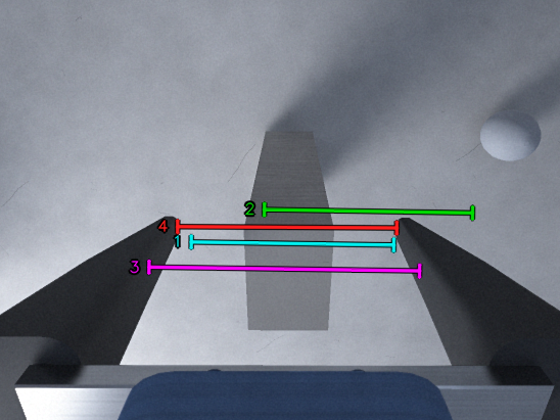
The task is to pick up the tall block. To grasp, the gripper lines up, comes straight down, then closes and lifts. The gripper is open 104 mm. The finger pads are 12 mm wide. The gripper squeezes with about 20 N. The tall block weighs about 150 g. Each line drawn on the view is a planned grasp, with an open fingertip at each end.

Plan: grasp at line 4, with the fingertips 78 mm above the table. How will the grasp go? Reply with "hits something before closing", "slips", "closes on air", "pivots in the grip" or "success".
success
